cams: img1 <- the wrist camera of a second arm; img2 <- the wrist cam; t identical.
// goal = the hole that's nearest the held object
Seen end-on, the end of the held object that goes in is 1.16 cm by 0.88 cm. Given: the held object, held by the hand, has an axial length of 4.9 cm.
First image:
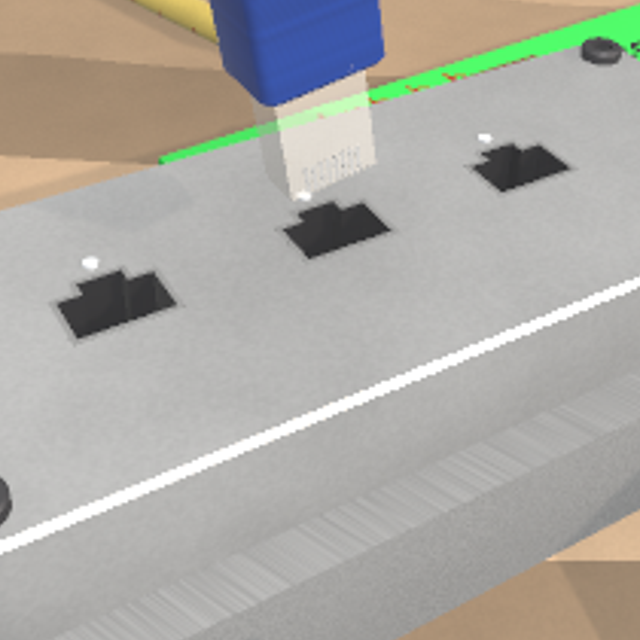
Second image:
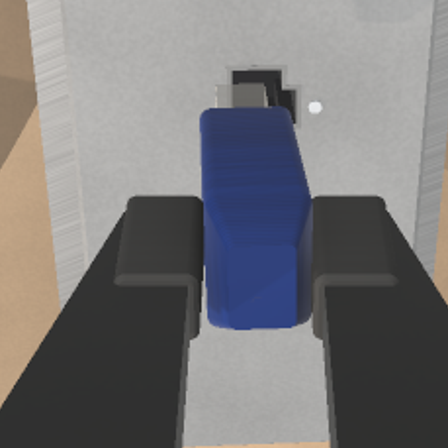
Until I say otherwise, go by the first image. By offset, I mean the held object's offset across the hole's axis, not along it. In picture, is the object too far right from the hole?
No
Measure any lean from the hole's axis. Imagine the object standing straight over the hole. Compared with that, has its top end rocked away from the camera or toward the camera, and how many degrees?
Toward the camera, 4 degrees.
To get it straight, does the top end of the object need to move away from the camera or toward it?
Away
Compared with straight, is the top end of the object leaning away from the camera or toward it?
Toward
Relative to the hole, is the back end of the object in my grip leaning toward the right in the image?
No
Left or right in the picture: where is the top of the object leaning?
Left
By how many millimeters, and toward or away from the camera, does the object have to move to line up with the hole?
5 mm away from the camera.
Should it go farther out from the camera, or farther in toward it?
Farther out from the camera, 5 mm.
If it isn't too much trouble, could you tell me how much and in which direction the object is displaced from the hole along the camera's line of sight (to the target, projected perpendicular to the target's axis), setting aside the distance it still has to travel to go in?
5 mm toward the camera
